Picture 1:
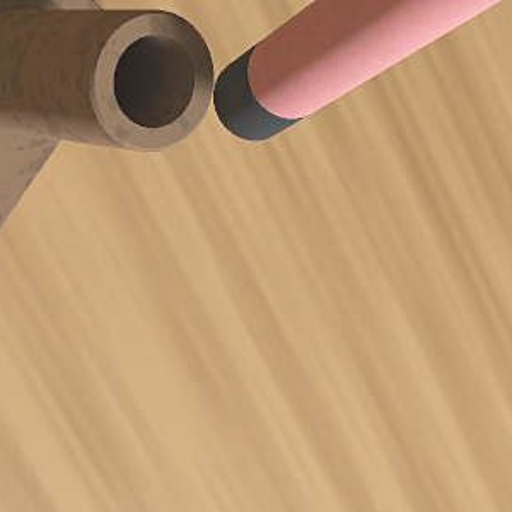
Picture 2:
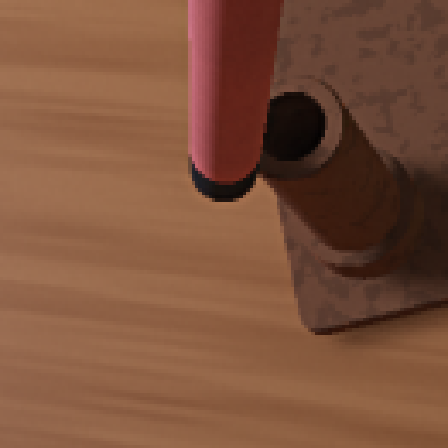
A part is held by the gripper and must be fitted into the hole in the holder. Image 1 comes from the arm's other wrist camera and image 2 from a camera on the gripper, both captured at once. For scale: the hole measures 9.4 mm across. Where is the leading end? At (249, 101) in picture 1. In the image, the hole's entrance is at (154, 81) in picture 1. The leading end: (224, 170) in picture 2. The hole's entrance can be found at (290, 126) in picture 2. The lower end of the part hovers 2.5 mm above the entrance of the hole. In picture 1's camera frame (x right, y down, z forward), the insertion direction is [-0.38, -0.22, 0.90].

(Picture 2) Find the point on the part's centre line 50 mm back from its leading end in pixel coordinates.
(232, 45)

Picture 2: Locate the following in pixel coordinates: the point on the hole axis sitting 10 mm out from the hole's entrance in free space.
(269, 99)

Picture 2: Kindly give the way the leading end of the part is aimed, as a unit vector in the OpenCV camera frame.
[-0.04, 0.37, 0.93]

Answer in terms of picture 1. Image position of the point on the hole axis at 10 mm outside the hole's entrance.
(201, 85)

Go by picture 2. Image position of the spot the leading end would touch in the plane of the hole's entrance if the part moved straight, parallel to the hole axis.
(229, 176)

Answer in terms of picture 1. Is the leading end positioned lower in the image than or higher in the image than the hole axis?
Lower

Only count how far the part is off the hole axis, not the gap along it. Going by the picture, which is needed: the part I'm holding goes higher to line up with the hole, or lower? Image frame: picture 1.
higher

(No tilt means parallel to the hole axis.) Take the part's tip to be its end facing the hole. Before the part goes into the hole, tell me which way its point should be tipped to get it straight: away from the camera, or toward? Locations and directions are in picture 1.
Toward

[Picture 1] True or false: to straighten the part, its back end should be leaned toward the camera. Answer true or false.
false

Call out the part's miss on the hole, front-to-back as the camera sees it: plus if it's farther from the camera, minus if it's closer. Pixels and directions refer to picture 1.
+10 mm

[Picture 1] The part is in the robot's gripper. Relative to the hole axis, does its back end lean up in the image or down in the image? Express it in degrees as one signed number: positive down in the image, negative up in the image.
-15.2

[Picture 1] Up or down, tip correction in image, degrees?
Up 15.2°

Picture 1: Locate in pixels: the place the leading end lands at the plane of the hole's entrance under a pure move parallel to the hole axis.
(237, 100)

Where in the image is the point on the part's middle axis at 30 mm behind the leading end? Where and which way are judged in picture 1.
(370, 20)
